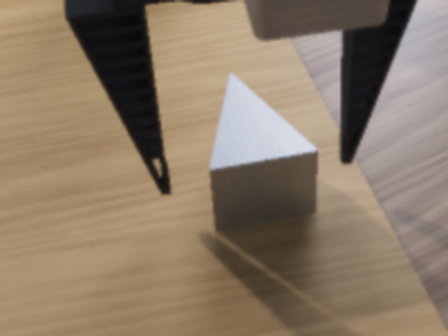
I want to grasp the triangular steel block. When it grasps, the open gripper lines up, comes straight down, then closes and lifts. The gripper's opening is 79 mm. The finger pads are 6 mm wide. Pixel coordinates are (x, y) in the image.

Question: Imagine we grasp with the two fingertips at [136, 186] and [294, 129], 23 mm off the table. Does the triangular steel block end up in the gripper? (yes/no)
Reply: yes
